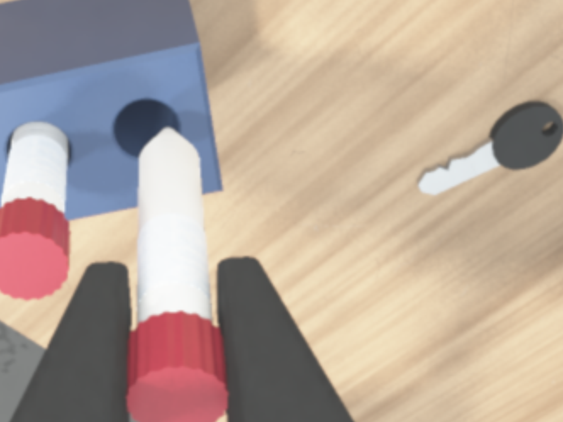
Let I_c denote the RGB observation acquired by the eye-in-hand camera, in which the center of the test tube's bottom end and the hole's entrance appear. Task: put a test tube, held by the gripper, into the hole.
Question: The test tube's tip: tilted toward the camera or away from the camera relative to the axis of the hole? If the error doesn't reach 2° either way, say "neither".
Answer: Toward

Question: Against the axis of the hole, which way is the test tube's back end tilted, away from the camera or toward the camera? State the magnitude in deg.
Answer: Away, 3°

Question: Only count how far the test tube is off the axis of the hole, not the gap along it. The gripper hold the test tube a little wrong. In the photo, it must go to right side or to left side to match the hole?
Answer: Left side

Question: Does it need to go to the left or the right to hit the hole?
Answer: left

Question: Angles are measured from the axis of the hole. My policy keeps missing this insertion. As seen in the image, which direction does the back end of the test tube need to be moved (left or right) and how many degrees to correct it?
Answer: Right, 3 degrees

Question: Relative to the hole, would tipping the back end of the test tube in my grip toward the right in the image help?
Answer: Yes
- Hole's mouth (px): (146, 130)
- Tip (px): (168, 134)
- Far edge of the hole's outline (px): (150, 159)
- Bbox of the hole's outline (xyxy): [113, 100, 179, 159]
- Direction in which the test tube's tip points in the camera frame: [0.00, -0.69, 0.72]
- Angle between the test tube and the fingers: 0°
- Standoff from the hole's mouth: 2 mm
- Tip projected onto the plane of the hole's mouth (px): (167, 129)
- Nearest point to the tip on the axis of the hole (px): (146, 135)
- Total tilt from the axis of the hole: 4°
